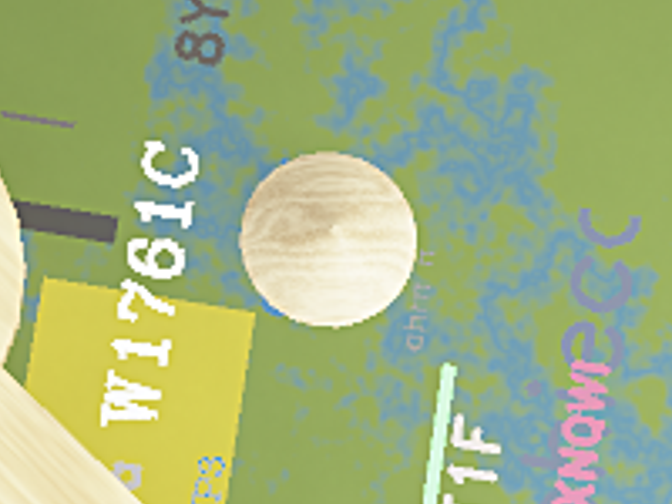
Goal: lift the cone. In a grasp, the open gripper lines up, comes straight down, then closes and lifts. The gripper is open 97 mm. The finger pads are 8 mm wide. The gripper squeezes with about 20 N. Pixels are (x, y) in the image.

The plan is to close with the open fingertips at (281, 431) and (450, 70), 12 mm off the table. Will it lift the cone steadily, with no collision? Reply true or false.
false
